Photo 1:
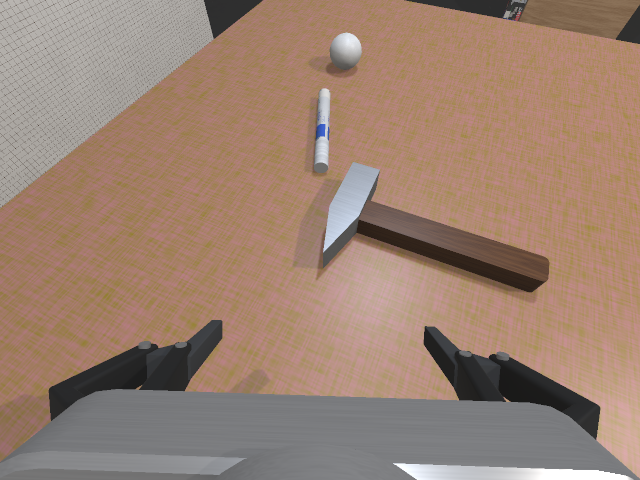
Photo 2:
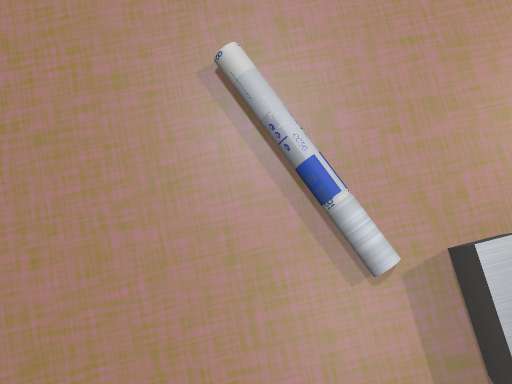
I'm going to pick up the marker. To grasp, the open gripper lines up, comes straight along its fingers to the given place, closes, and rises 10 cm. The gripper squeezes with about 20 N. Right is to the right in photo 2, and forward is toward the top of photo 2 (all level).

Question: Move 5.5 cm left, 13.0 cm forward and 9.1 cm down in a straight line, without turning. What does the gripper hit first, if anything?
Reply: The hammer
